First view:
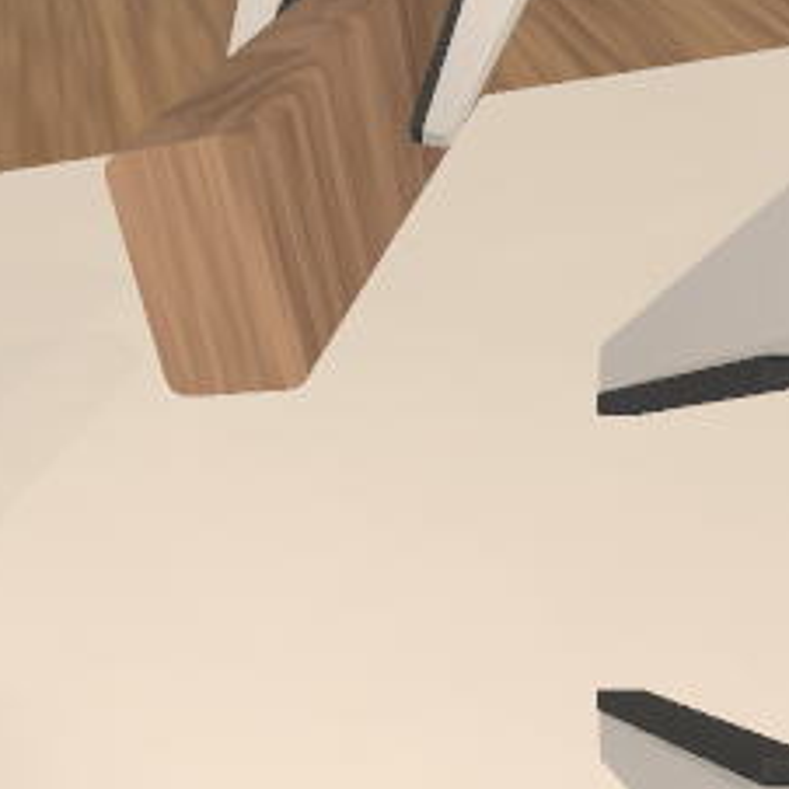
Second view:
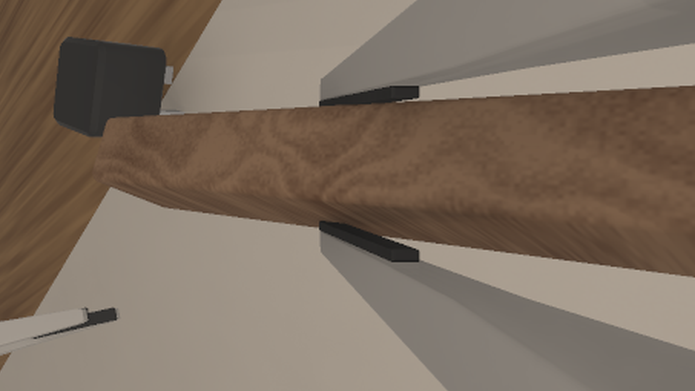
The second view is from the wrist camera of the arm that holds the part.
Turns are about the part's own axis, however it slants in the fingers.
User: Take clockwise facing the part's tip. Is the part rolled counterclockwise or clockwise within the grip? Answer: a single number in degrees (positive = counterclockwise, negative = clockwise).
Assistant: +19.7
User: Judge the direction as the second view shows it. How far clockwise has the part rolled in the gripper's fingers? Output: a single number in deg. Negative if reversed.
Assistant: +19.7
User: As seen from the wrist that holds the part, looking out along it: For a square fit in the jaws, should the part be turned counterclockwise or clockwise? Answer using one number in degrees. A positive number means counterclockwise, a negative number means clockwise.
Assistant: +19.7
